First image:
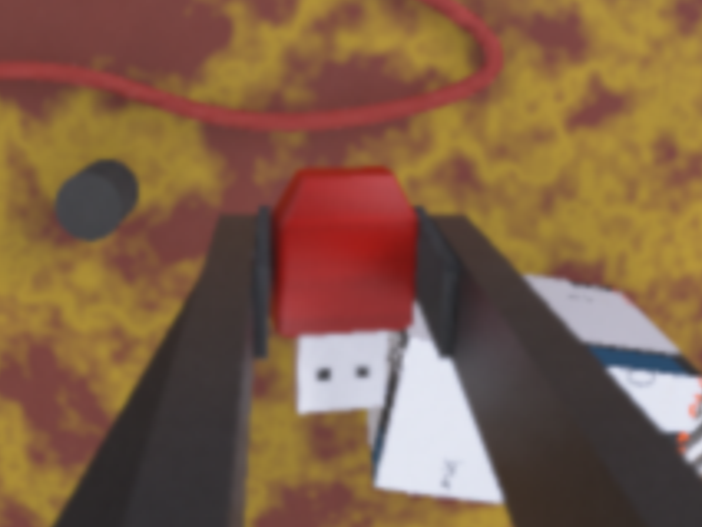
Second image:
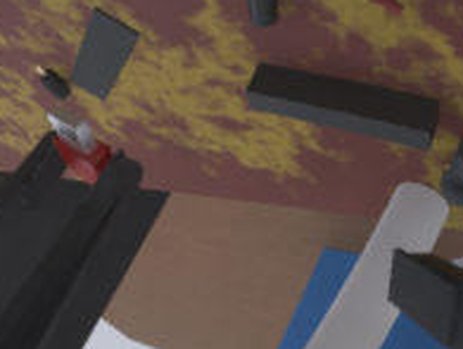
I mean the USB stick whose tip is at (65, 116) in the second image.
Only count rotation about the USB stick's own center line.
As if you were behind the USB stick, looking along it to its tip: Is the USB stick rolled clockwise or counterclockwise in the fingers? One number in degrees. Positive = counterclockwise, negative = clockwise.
8.5
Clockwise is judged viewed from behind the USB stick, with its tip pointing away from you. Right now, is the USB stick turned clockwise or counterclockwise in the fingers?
counterclockwise
